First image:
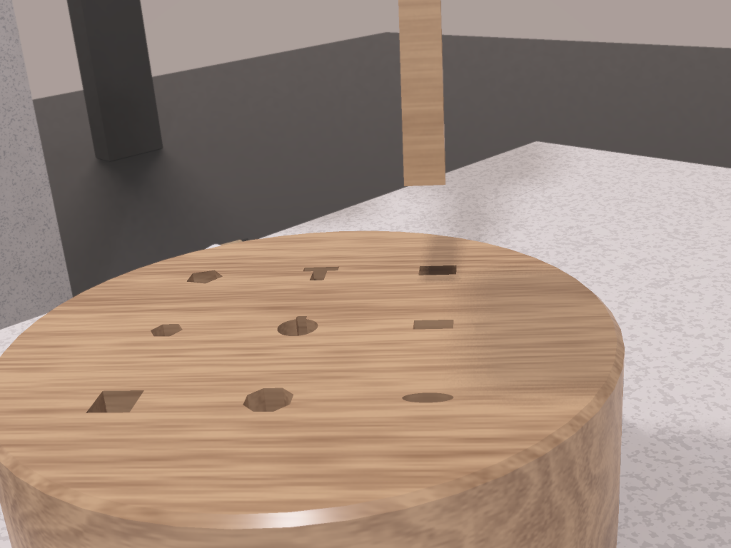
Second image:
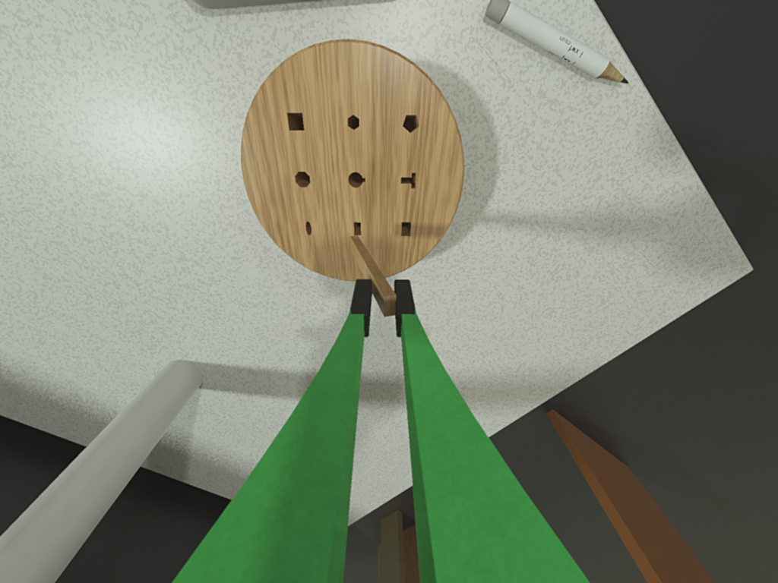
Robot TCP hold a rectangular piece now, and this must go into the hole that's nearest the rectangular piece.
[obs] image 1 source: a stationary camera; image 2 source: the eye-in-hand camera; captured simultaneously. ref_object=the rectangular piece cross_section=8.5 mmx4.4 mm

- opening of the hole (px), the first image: [433, 324]
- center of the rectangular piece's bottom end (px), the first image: [425, 185]
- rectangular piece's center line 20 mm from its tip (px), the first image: [422, 88]
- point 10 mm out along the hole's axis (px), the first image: [431, 282]
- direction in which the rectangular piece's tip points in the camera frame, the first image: [0.04, 0.99, 0.11]
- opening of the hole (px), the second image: [357, 228]
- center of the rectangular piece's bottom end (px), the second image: [354, 243]
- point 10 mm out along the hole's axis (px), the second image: [356, 233]
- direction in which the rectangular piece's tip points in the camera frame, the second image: [-0.27, -0.47, 0.84]
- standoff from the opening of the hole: 32 mm
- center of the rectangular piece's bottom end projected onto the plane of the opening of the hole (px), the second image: [358, 228]
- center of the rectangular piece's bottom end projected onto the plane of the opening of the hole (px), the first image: [431, 323]

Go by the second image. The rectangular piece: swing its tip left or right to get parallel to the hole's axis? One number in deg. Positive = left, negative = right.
-15

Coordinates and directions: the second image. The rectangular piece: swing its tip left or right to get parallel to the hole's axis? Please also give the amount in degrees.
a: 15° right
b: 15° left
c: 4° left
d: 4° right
a

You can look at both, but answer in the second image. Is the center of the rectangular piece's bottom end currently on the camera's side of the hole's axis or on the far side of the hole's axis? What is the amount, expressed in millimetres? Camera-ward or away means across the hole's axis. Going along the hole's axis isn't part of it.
1 mm to the camera's side

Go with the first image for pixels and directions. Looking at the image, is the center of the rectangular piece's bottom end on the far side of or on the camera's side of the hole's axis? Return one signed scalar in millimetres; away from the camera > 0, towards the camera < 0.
1

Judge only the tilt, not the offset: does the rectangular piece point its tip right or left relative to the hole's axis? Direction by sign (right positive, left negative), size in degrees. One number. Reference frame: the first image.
-1
